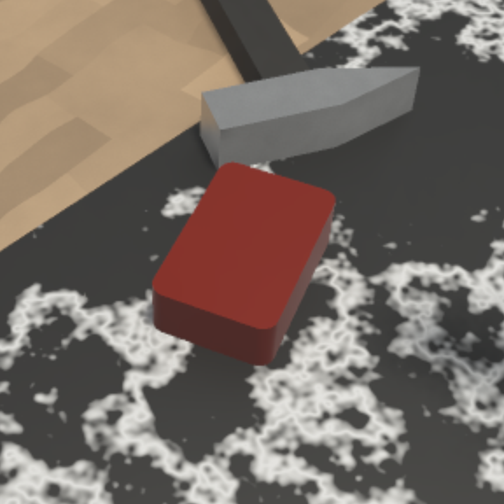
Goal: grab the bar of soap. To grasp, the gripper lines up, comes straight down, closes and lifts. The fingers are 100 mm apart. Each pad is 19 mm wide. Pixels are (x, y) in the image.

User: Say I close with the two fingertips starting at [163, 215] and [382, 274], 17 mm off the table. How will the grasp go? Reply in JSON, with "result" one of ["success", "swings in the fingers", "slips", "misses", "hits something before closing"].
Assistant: {"result": "success"}
